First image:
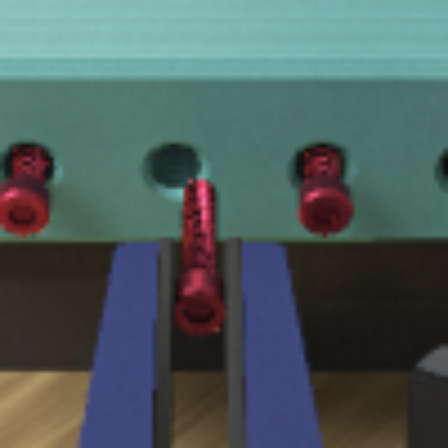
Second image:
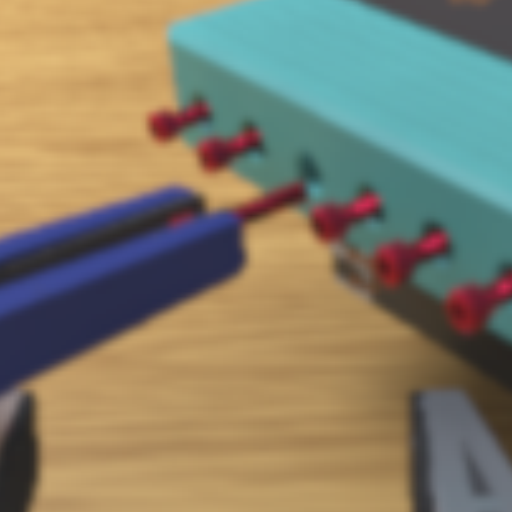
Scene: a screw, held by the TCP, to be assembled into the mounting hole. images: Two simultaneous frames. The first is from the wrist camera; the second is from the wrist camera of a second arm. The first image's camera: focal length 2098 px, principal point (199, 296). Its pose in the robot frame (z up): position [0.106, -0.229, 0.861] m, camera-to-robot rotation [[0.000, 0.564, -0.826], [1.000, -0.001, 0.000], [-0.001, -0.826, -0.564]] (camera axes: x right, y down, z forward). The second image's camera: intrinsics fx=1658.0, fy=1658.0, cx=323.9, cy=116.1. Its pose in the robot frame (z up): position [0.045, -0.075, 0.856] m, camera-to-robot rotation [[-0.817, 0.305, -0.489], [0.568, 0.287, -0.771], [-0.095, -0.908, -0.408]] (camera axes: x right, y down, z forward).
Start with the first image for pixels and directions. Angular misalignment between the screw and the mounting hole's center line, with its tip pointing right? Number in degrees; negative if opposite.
0

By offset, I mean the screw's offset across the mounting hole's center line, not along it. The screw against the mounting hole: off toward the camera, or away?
away

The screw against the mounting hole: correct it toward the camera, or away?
toward the camera

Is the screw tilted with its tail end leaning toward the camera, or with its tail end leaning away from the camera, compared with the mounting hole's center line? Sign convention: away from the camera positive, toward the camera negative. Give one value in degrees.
0

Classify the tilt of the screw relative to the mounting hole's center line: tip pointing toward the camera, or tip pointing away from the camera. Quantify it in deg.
0 degrees
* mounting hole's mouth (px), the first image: (175, 170)
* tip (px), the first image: (199, 193)
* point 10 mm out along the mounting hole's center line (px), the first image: (173, 232)
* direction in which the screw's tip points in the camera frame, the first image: [0.00, -0.56, 0.83]
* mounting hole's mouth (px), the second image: (308, 172)
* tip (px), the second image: (303, 190)
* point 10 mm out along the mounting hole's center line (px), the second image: (239, 199)
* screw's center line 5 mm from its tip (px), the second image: (269, 204)
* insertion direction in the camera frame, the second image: [0.82, -0.31, 0.49]
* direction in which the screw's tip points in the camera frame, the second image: [0.82, -0.31, 0.49]
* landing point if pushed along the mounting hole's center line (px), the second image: (318, 184)
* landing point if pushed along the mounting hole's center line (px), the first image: (199, 179)
